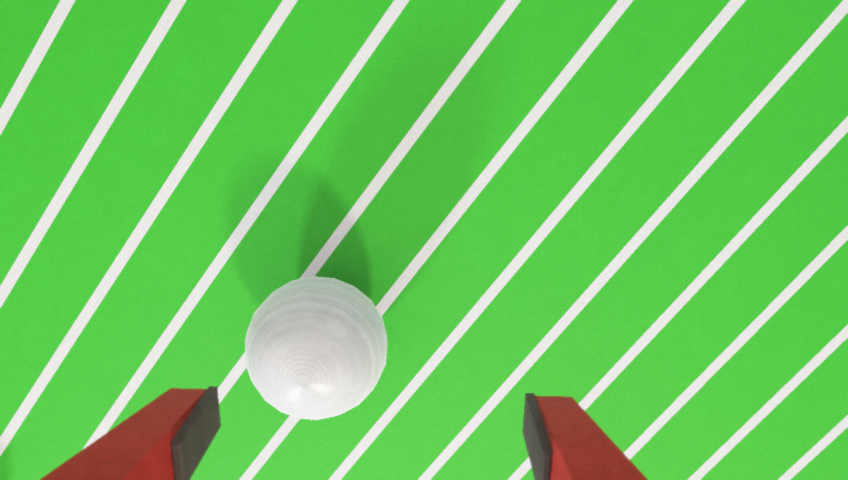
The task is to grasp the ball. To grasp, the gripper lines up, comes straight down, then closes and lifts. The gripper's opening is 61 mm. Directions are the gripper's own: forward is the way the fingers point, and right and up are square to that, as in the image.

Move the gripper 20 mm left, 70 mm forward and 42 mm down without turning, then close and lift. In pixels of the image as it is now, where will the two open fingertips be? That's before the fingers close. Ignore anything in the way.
[240, 402] and [424, 406]

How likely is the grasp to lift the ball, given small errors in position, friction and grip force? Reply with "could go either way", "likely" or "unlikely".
unlikely
